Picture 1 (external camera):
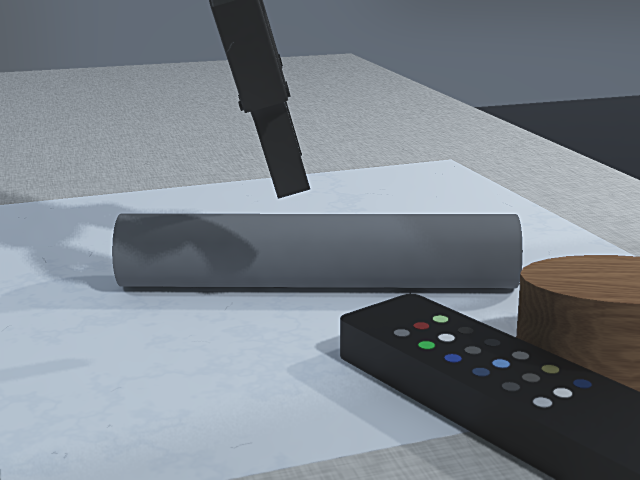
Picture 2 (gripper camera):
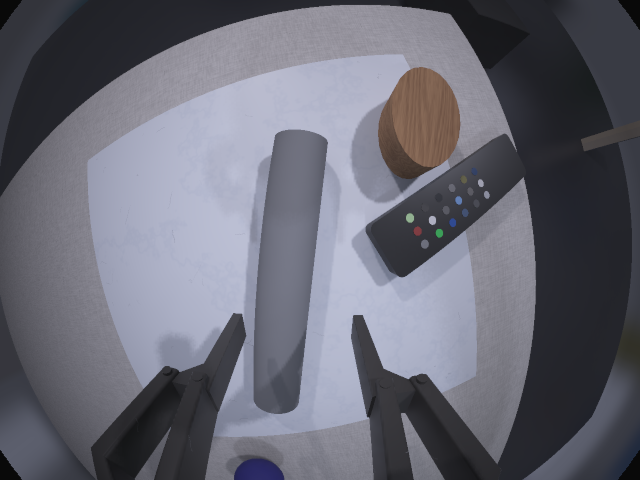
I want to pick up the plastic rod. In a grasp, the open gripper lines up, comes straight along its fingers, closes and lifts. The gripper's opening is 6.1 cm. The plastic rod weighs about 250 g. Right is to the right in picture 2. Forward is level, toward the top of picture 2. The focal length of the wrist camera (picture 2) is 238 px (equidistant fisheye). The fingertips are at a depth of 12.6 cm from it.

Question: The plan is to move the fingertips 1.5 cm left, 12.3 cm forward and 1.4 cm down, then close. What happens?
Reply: The fingers miss it, and close on air.
